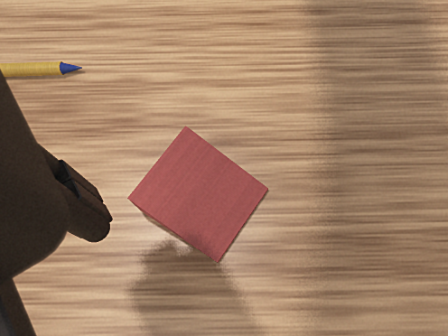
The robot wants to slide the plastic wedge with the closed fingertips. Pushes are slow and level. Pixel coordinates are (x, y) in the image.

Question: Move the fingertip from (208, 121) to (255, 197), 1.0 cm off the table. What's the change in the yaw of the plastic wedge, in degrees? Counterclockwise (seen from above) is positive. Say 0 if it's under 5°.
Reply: -22
